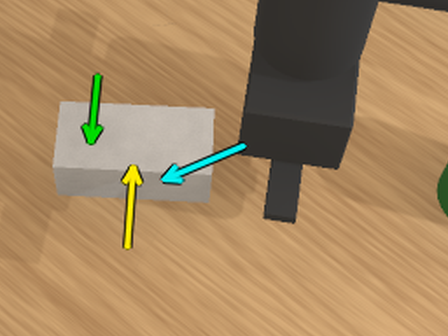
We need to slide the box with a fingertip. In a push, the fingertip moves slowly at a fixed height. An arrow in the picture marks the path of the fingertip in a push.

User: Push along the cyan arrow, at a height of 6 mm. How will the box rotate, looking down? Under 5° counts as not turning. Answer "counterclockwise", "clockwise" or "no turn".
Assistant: clockwise
